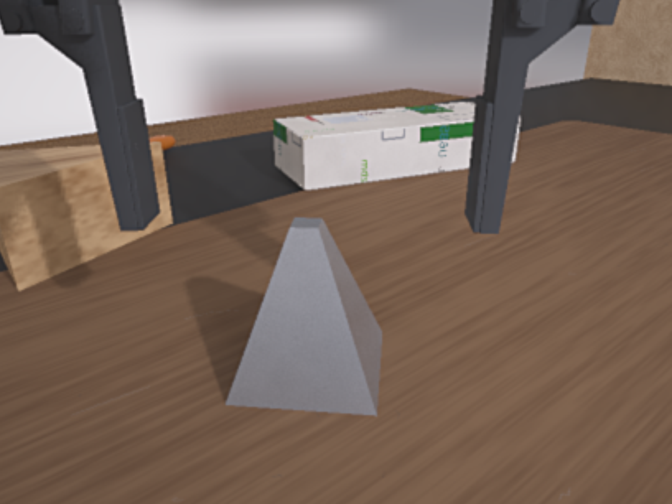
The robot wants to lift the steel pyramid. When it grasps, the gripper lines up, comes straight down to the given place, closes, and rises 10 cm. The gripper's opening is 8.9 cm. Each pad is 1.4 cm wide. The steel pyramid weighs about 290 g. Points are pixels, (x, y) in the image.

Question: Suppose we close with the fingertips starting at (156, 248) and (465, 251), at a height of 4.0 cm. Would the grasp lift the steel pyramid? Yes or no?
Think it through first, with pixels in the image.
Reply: Way in: clear.
The fingers overlap it by 0.8 cm from their tips.
Width at the pads: 1.3 cm
Once gripped, the pads press on it about 20° from head-on.
Weight: about 290 g
Center of mass: (309, 326), 0.0 cm horizontally from the middle of where it's gripped
The pads can hold that.
Answer: Yes
